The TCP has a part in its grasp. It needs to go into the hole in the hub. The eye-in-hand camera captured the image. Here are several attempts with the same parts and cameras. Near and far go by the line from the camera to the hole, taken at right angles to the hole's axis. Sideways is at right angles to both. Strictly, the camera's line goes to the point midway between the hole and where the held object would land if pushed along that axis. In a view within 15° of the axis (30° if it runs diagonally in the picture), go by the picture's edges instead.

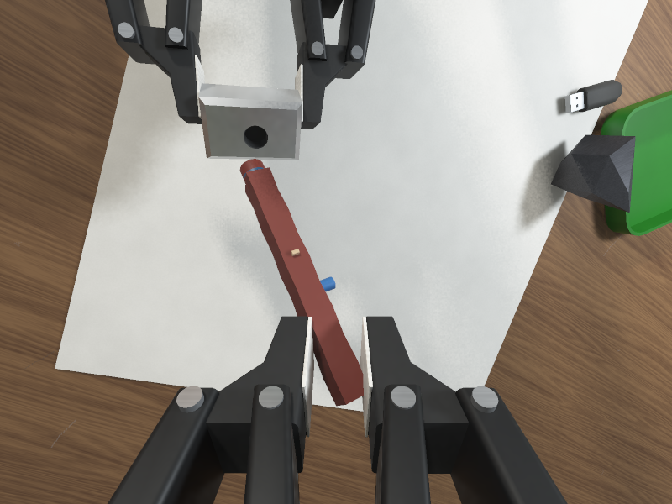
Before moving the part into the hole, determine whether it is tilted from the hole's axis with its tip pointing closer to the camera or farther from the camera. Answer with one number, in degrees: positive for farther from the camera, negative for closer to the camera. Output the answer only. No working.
-24
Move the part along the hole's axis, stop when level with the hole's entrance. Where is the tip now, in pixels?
(249, 128)

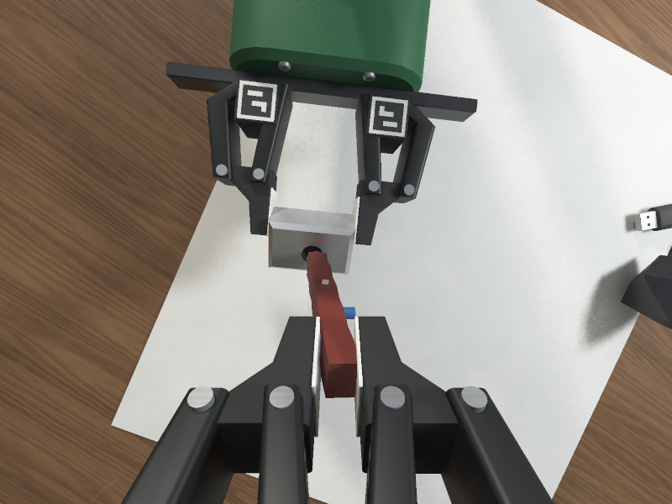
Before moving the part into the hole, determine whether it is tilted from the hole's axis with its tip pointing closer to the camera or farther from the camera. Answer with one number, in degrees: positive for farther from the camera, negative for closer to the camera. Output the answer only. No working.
13
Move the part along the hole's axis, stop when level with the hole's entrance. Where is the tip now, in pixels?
(315, 254)

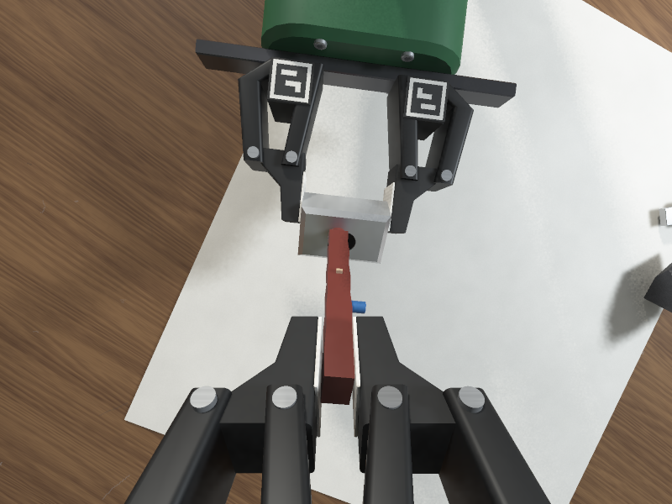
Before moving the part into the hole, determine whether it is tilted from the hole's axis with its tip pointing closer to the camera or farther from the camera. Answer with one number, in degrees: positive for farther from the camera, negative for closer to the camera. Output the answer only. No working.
2
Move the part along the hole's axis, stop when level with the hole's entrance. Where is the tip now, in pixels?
(337, 234)

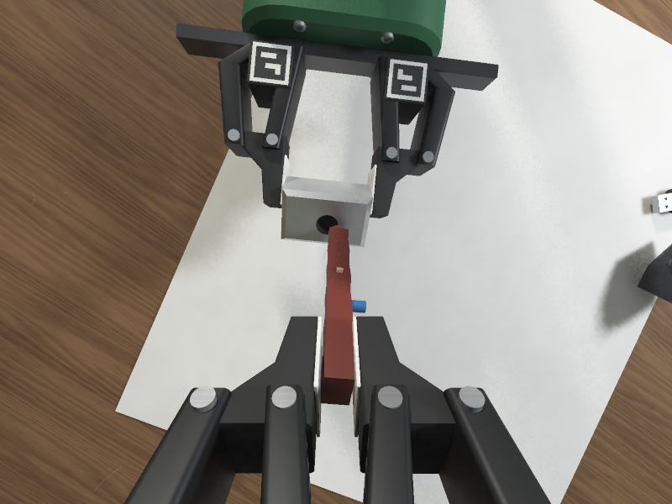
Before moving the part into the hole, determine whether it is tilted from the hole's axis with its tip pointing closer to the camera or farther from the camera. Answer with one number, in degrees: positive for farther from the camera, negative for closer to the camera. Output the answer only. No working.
0
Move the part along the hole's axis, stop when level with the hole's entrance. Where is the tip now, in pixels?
(337, 228)

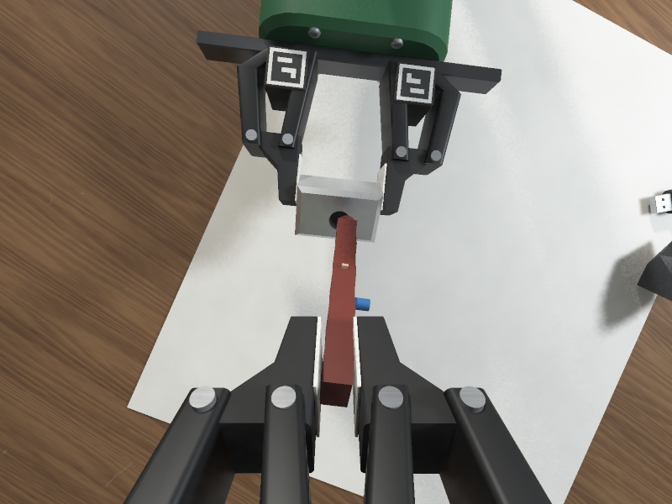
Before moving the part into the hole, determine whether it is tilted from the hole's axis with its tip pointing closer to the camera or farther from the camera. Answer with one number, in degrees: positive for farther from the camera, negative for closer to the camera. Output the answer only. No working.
-5
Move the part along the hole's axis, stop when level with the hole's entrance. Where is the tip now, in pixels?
(345, 211)

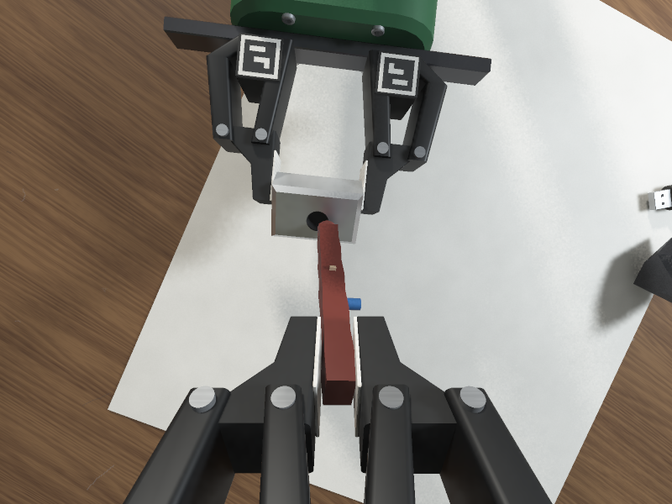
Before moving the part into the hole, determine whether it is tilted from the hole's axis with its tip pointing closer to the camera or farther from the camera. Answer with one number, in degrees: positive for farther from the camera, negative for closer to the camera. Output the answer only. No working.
-1
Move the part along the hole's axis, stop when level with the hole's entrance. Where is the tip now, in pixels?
(326, 224)

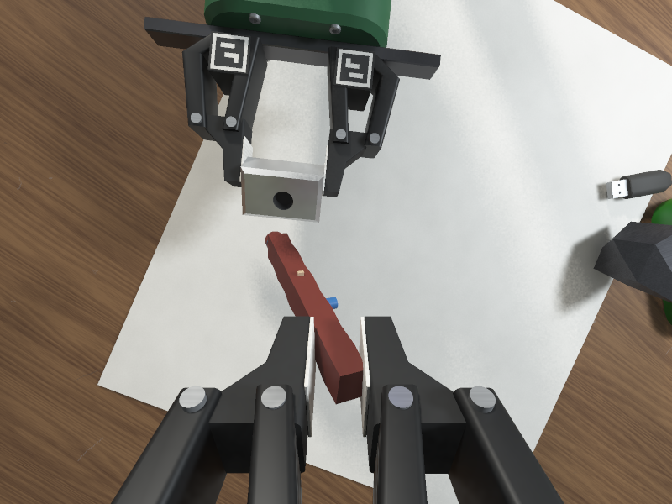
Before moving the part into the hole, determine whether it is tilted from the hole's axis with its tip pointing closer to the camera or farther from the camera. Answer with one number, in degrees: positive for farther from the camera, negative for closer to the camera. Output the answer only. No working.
9
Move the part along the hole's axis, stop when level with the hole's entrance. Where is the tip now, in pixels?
(282, 210)

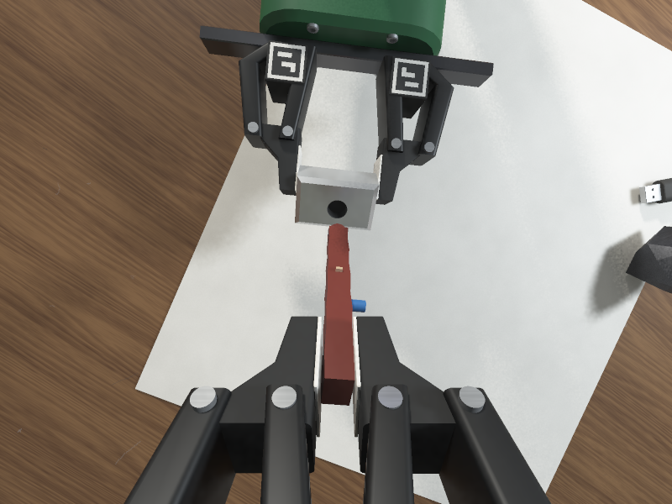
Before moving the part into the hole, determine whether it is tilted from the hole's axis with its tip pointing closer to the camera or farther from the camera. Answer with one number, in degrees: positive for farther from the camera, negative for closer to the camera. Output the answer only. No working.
0
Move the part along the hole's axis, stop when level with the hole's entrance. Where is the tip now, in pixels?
(337, 209)
